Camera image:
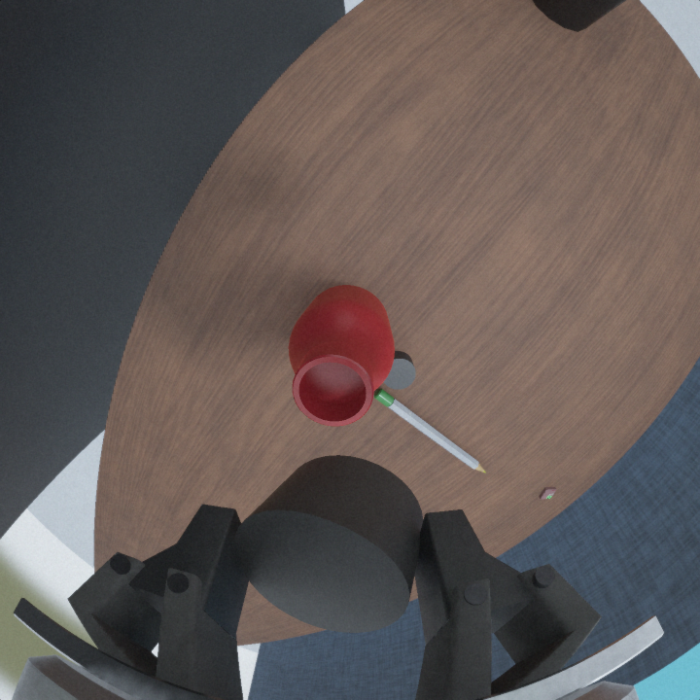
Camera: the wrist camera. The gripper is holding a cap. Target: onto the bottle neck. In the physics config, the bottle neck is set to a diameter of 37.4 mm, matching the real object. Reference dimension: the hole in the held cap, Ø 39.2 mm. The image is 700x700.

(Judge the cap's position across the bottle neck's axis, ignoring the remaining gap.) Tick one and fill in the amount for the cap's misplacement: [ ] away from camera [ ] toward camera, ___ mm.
Away from camera, 4 mm
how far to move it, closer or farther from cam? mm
closer, 4 mm
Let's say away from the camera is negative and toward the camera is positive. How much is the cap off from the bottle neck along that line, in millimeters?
-4 mm
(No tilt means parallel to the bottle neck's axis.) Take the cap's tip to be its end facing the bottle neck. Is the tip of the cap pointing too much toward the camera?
No
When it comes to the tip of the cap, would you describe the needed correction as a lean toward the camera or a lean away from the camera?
Toward
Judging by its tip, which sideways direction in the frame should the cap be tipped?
Left
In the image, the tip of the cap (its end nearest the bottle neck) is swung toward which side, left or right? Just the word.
right
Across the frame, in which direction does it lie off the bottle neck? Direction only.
right
